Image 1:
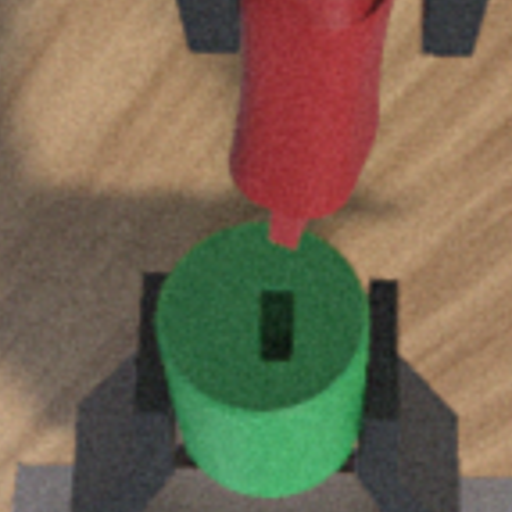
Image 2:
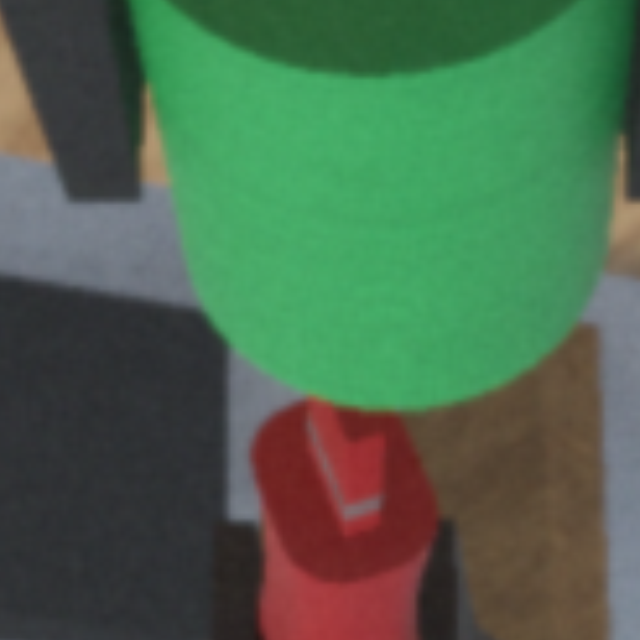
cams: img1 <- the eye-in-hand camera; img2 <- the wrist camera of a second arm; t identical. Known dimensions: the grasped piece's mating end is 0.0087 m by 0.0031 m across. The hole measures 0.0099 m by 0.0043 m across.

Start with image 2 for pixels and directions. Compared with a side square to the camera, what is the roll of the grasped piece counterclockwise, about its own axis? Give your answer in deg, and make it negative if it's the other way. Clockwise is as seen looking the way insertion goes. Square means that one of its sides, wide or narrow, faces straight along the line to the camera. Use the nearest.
-22
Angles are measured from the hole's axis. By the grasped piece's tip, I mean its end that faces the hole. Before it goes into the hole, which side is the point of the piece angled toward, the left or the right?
It's angled toward the right.
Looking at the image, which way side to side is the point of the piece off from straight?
Right
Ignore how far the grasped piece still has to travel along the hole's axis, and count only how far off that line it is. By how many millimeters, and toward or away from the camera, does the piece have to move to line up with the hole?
2.8 mm toward the camera.
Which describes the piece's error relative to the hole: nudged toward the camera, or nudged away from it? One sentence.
It's nudged away from the camera.
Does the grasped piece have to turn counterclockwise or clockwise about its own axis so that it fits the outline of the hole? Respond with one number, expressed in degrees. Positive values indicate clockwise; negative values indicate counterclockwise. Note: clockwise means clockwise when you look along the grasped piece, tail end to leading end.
-21
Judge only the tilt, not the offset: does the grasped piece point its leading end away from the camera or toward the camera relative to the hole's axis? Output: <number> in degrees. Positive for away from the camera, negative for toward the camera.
-1
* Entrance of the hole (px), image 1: [276, 323]
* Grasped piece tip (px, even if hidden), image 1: [295, 214]
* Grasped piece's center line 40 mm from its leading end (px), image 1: [317, 21]
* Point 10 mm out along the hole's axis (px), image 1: [275, 293]
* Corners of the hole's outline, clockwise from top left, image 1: [261, 288], [294, 288], [292, 360], [258, 359]
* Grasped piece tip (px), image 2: [346, 391]
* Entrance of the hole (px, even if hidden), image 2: [368, 236]
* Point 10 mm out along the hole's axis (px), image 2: [373, 311]
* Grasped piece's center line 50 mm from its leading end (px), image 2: [340, 627]
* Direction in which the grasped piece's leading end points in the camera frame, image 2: [0.03, -0.34, -0.94]
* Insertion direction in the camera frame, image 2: [-0.03, -0.34, -0.94]
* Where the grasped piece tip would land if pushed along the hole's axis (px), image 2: [326, 202]
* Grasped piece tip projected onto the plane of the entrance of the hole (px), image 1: [298, 305]
